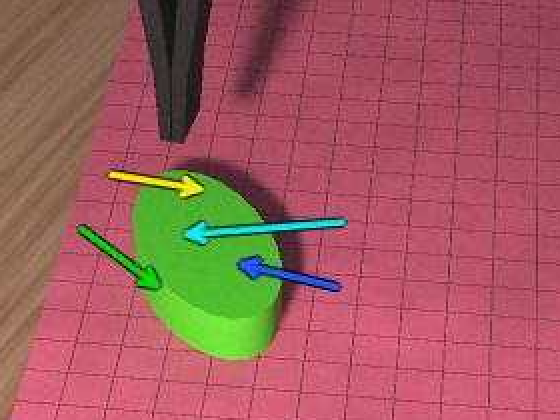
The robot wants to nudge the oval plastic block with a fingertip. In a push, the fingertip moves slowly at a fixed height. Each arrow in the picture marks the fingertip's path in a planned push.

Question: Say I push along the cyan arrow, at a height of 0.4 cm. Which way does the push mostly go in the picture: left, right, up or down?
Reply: left

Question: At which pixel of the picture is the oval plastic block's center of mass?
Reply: [206, 262]

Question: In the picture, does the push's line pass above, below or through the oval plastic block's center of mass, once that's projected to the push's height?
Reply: Above it

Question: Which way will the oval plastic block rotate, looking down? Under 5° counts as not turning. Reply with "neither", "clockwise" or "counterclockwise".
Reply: counterclockwise
